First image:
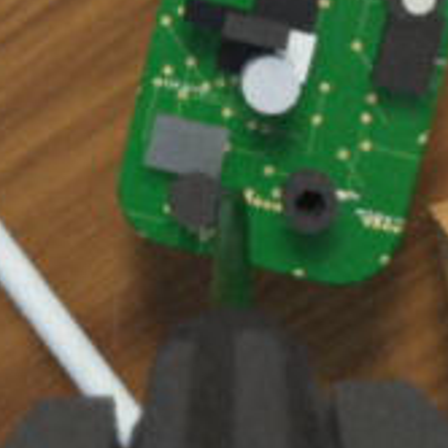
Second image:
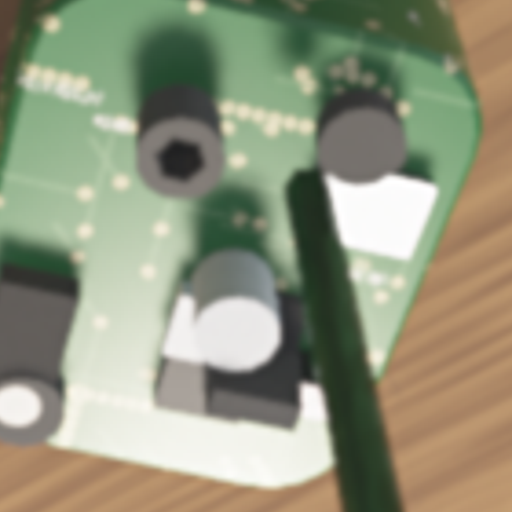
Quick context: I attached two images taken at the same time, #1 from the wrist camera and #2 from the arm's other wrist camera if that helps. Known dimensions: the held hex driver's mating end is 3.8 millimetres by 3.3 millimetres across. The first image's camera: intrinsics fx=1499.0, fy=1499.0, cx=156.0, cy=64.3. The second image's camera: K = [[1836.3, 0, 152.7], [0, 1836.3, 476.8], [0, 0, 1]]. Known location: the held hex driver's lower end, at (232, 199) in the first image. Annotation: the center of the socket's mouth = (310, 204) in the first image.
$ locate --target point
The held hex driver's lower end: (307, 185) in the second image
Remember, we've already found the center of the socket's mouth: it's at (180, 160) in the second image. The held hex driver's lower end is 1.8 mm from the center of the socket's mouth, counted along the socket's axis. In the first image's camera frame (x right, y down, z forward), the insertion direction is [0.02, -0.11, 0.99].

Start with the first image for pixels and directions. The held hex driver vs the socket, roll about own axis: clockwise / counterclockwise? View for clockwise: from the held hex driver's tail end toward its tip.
Counterclockwise
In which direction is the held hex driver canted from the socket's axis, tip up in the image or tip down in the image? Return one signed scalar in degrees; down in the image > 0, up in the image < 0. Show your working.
Tip at (232, 199)
50 mm back along its center line: (231, 316)
If it were straight, that would be at (247, 312)
The difference has a component of 4.2 px down in the image
At about 11.15 px/mm, that's 4.2 / 11.15 = 0.4 mm
Its tail end leans asin(0.4 / 50) = 0° that way
So: 0
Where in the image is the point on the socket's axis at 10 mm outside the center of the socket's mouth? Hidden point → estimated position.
(317, 221)
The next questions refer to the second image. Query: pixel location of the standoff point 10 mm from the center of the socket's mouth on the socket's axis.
(183, 230)
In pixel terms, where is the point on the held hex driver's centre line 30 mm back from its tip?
(355, 427)
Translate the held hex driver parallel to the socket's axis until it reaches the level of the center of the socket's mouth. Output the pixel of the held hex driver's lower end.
(305, 173)
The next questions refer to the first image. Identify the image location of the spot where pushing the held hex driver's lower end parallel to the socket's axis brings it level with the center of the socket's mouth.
(231, 196)
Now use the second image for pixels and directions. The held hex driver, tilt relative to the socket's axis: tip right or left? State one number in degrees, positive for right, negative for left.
-2
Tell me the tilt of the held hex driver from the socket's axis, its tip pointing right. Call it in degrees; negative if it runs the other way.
-2
